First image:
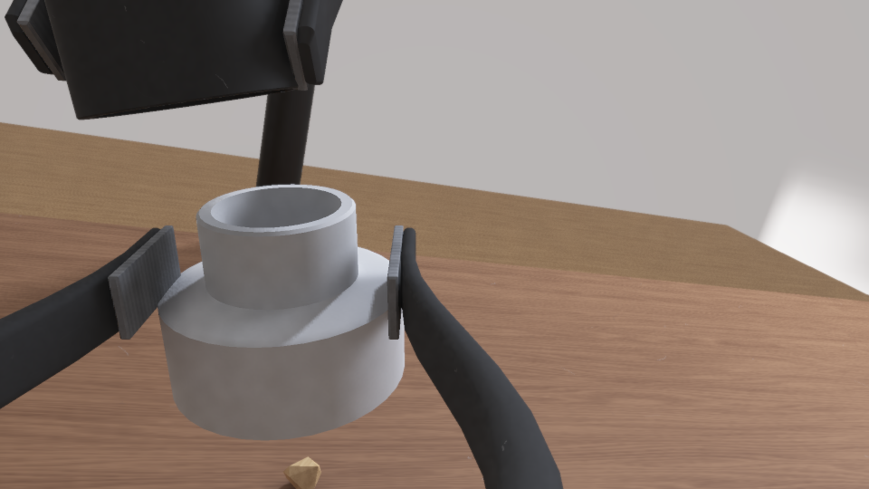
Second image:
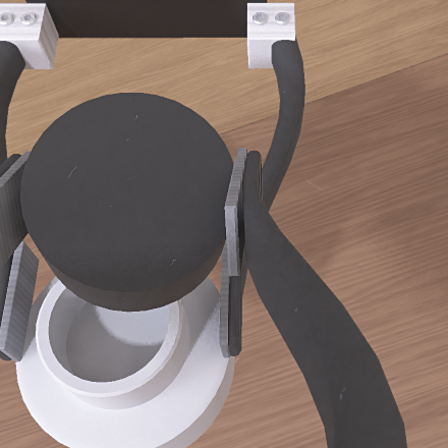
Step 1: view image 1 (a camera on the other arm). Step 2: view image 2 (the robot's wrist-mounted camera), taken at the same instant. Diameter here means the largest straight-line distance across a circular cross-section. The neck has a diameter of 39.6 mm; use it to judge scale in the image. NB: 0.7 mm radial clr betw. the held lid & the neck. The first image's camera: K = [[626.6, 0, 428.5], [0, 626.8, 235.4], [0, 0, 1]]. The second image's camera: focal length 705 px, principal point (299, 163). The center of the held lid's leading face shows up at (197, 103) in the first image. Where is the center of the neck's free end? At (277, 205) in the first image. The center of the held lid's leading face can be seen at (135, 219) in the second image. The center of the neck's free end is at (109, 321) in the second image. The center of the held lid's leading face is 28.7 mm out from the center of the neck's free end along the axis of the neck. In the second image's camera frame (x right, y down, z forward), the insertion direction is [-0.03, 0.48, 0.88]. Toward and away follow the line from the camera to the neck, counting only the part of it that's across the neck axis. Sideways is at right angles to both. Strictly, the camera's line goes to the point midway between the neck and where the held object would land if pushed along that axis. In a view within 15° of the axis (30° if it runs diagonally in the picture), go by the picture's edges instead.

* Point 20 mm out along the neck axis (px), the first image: (270, 127)
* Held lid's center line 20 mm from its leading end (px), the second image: (132, 193)
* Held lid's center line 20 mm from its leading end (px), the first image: (174, 4)
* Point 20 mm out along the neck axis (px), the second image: (92, 298)
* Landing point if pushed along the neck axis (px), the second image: (153, 260)
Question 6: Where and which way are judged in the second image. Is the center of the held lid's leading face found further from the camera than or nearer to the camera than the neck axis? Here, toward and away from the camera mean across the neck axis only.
Further
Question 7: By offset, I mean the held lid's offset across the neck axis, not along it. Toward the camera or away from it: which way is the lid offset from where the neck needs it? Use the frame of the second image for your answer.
Away
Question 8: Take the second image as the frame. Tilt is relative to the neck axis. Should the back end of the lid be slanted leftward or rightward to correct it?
It should be slanted leftward.
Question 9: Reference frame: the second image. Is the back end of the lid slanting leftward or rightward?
It slants rightward.
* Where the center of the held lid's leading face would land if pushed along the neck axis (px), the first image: (213, 229)
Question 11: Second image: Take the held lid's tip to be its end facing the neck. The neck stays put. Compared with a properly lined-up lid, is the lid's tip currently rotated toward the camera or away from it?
The tip is rotated 11° away from the camera.
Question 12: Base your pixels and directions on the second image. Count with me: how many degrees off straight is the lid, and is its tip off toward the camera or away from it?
11 degrees, away from the camera.
